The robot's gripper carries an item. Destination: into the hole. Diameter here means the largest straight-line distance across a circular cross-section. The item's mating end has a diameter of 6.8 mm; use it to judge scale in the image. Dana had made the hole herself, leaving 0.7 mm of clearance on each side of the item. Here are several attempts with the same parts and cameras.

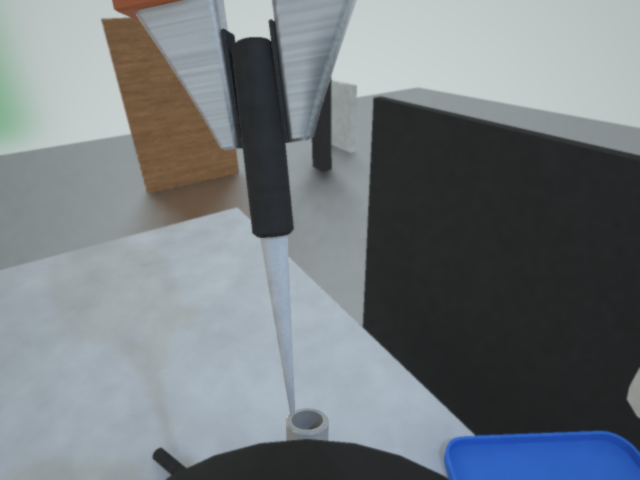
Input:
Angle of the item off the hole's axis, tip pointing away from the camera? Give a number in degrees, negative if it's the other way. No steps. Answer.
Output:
-1
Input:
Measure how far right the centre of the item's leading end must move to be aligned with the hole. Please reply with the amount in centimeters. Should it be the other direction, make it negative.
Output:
+0.38
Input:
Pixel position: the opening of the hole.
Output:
[307, 419]
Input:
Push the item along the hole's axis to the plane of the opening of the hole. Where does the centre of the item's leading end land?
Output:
[292, 418]

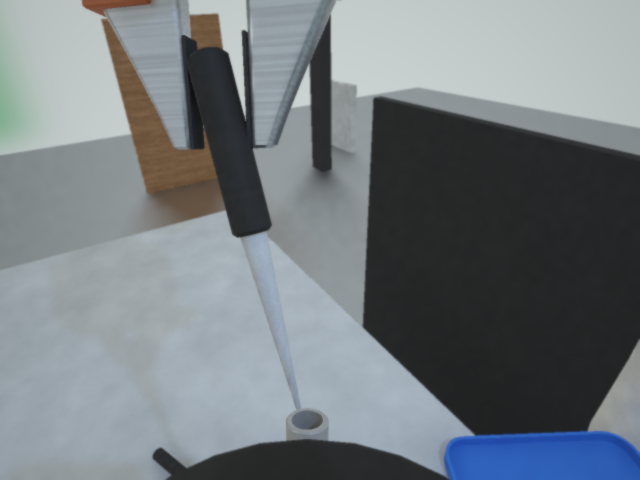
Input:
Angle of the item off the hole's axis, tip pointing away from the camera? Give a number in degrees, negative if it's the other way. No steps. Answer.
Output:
-4
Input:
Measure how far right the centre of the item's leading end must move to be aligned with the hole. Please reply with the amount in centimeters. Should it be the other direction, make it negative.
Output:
+0.23
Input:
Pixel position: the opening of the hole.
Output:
[307, 419]
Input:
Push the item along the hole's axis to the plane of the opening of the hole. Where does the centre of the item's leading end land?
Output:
[298, 417]

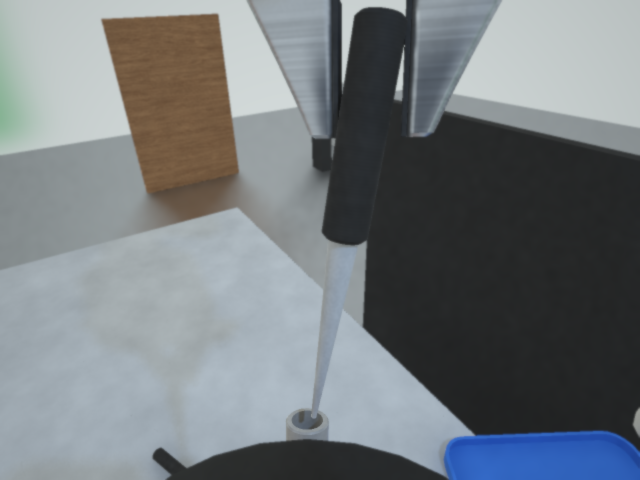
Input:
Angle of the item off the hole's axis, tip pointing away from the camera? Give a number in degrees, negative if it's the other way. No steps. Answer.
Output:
+7
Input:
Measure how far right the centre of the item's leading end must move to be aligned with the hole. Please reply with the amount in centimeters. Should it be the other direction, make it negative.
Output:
-0.16
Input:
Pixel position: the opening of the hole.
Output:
[307, 419]
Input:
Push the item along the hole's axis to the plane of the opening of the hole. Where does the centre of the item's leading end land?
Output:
[313, 425]

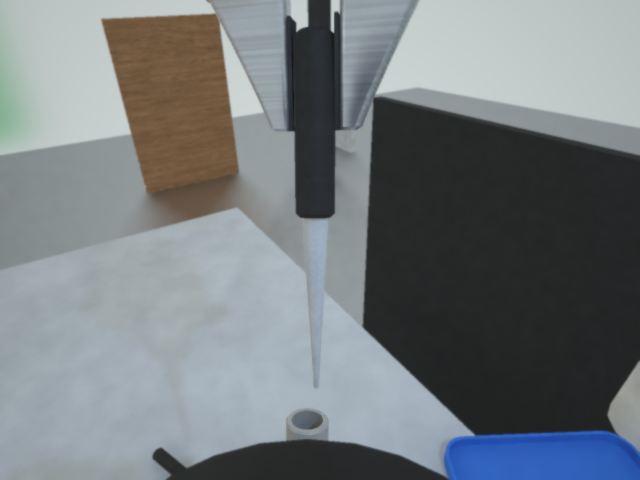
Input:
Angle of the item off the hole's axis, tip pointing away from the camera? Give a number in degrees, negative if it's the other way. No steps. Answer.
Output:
0
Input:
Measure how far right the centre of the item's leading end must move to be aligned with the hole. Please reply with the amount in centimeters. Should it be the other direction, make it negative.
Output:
-0.24
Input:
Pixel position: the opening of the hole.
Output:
[307, 419]
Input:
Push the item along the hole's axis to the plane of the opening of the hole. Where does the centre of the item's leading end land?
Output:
[316, 403]

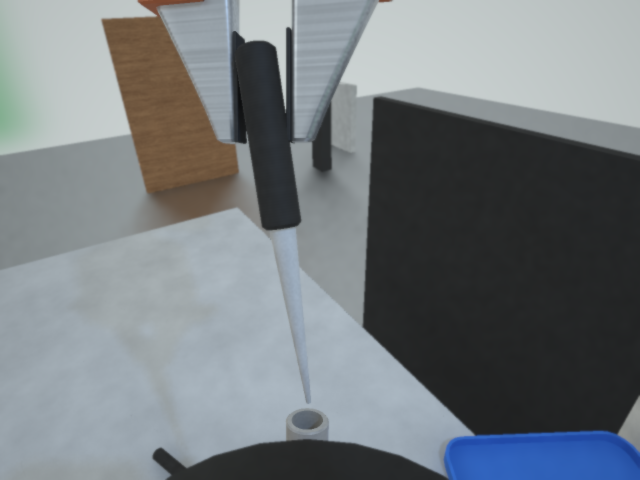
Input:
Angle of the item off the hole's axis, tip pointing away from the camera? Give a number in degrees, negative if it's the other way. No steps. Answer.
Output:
-3
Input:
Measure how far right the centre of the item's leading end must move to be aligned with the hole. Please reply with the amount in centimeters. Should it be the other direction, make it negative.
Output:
-0.04
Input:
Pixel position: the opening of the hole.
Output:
[307, 419]
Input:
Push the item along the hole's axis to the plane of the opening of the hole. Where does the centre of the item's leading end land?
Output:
[308, 412]

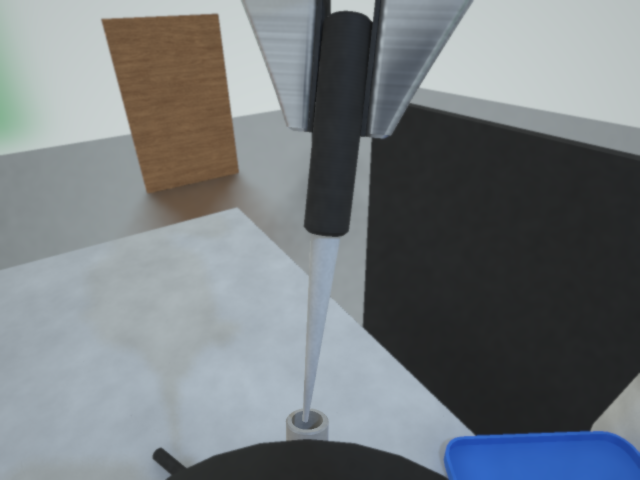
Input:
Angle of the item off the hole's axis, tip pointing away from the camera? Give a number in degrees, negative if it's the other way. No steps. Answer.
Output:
+2
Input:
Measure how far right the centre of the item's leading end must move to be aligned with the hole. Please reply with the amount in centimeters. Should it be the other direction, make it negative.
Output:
+0.05
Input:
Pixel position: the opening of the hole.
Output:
[307, 419]
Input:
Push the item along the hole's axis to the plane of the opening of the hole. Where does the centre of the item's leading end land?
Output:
[305, 431]

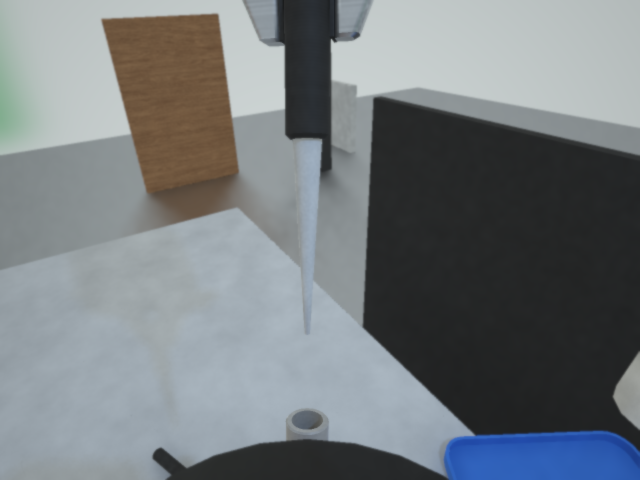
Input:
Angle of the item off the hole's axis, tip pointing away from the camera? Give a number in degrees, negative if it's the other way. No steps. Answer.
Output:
0
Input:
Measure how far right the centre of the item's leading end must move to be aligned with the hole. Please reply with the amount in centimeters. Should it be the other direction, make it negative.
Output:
0.00
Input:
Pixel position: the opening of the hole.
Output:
[307, 419]
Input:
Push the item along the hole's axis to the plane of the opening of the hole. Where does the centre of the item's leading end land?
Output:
[307, 419]
